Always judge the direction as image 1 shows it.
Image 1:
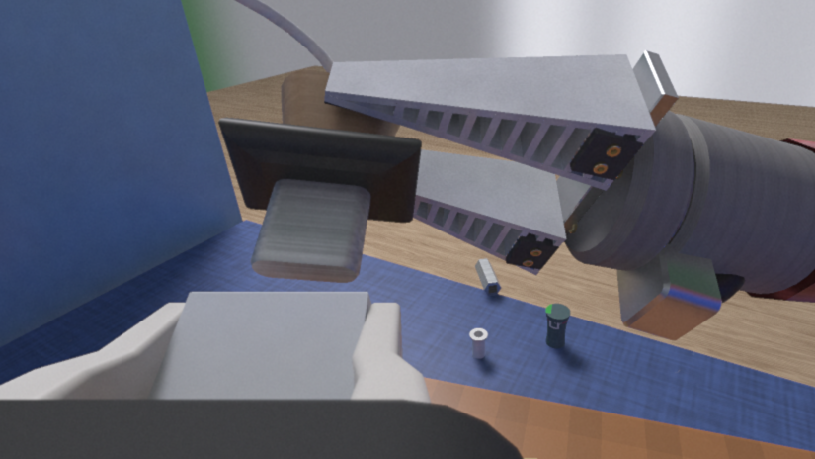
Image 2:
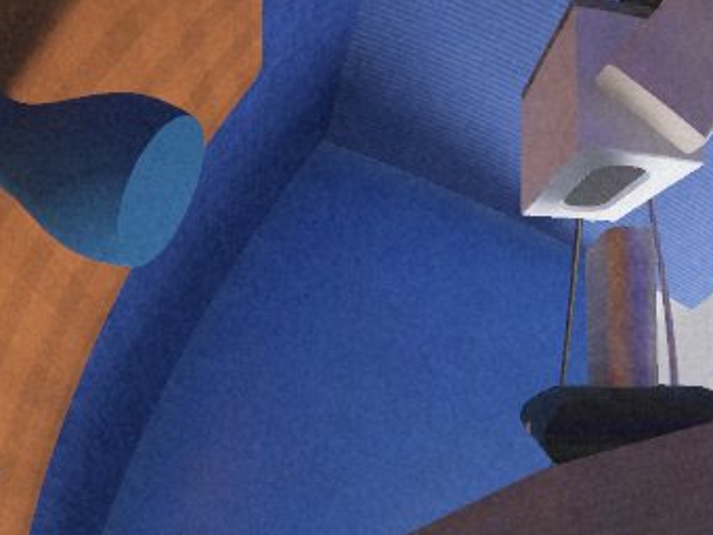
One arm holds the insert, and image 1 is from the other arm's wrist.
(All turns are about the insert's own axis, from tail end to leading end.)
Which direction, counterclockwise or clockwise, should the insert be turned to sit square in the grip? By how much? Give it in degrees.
Clockwise, 8°
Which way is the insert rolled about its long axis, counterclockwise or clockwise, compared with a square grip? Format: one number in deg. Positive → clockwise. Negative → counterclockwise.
-8
